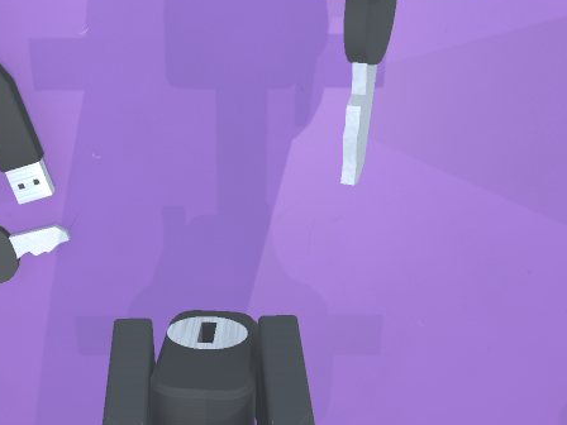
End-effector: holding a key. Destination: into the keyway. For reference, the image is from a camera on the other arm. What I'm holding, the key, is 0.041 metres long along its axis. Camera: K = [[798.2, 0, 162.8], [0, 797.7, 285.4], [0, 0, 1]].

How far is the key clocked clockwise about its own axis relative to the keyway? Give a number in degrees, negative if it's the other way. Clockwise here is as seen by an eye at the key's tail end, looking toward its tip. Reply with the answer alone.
+18
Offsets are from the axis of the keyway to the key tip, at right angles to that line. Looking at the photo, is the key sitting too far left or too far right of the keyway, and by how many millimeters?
Too far right, 23.7 mm
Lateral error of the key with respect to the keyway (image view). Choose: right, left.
Right
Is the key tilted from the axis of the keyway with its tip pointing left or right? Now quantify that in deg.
left, 3 deg
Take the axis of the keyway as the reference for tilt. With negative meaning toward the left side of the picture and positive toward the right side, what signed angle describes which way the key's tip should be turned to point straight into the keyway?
+3°
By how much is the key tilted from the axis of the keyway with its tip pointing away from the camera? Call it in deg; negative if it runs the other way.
-2
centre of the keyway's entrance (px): (207, 332)
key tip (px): (349, 183)
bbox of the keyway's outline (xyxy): [196, 321, 217, 343]
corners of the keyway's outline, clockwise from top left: (201, 321), (217, 322), (213, 343), (196, 342)
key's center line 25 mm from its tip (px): (369, 27)
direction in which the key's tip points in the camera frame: [-0.05, 0.95, 0.32]
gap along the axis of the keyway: 28.9 mm
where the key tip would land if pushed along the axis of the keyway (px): (337, 338)
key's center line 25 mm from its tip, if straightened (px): (360, 27)
